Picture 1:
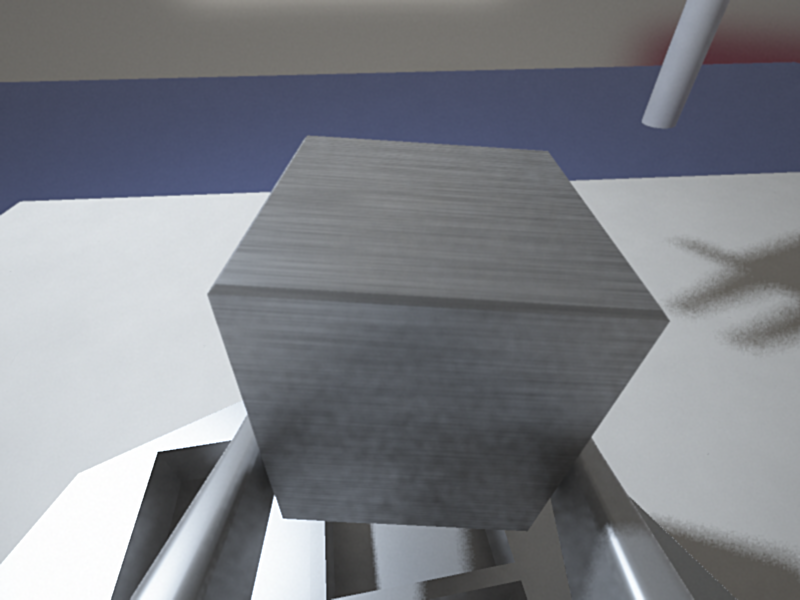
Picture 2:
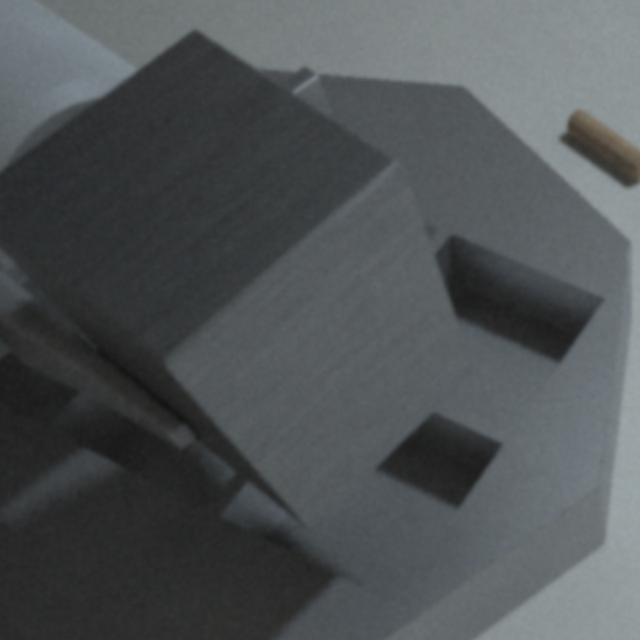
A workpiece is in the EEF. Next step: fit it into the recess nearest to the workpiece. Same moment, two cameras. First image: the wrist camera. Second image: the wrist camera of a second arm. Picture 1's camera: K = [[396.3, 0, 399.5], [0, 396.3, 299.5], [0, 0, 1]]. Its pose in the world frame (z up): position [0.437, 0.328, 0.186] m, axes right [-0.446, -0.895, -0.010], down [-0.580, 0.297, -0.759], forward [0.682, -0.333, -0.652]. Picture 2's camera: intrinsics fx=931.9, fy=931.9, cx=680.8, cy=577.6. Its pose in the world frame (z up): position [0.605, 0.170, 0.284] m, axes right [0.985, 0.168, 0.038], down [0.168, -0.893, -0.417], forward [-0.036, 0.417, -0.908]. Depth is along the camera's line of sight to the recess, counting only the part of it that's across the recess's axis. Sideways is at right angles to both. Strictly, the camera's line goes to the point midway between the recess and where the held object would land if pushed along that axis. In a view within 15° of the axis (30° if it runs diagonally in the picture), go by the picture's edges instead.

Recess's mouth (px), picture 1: (406, 485)
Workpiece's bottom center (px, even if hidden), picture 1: (407, 419)
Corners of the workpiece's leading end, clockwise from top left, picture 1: (327, 344), (488, 353), (521, 528), (288, 516)
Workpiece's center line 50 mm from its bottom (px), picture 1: (422, 286)
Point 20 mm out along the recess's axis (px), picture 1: (406, 458)
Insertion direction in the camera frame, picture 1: [0.01, 0.76, 0.65]
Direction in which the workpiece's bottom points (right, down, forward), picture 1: [-0.05, 0.76, 0.65]
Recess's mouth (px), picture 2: (365, 479)
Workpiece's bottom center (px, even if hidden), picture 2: (315, 389)
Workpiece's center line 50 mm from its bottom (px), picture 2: (228, 255)
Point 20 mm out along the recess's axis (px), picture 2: (346, 442)
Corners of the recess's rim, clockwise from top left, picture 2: (340, 368), (503, 444), (392, 603), (219, 515)
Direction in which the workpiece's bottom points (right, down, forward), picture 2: [-0.01, 0.37, 0.93]
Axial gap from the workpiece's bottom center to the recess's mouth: 0.0444 m
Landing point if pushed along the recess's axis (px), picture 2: (362, 477)
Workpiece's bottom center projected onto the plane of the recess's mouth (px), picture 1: (406, 487)
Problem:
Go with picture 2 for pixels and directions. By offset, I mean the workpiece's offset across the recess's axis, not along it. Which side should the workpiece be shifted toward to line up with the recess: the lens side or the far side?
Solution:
the lens side
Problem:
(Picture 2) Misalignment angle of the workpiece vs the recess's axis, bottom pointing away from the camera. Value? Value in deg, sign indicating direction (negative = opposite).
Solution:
2
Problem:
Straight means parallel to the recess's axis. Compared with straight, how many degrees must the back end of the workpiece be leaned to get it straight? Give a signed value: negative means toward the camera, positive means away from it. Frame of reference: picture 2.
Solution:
+2°
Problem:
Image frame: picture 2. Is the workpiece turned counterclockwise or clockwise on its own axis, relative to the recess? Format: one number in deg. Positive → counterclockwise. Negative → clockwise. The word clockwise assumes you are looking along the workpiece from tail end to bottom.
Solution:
-11
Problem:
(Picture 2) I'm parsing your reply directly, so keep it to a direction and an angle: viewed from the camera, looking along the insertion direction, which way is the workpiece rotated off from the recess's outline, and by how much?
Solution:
clockwise 11°
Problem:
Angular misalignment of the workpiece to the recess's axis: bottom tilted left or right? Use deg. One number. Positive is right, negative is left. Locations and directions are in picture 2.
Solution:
3
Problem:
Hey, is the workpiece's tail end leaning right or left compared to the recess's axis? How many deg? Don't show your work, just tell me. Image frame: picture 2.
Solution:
Left, 3°
